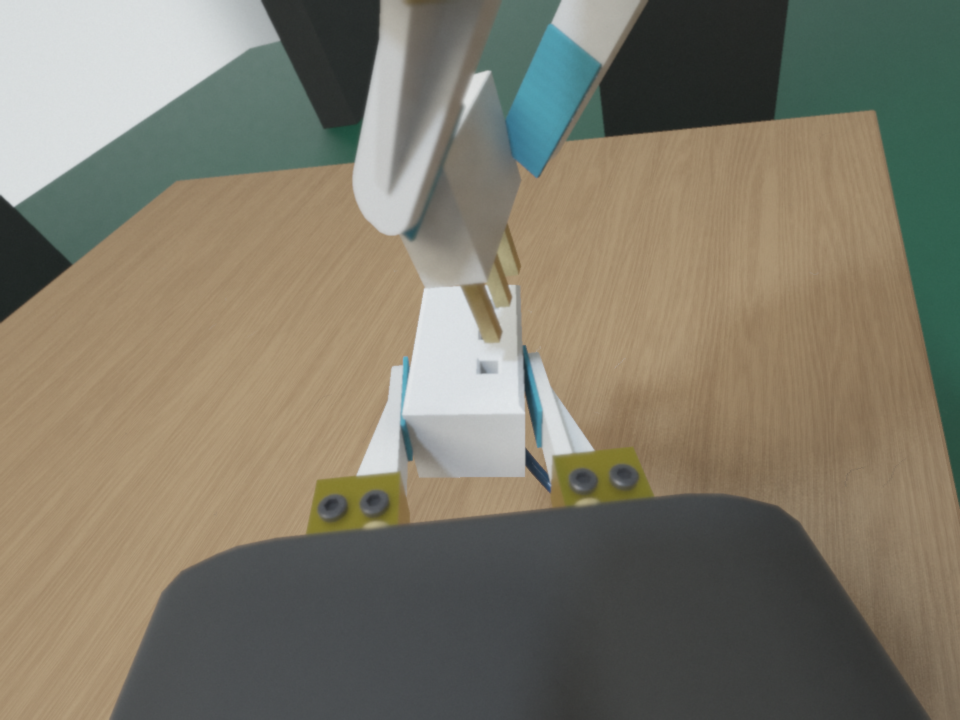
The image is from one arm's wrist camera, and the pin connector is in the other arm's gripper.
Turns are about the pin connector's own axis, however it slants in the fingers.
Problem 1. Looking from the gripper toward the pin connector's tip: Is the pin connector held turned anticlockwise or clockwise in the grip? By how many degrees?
anticlockwise, 21 degrees
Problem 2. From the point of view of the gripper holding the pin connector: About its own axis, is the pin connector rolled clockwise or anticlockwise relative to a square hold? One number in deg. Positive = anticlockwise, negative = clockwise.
21
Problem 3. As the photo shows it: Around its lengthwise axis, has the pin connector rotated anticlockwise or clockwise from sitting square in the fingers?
anticlockwise
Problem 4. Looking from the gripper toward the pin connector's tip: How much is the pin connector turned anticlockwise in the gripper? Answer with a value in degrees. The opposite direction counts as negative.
21
